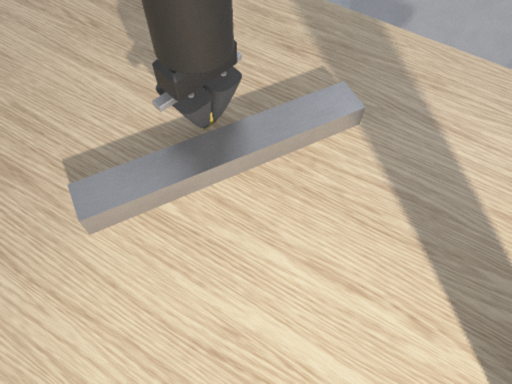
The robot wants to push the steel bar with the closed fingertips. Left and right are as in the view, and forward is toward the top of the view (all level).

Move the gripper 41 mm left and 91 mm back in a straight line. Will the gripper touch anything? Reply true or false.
true
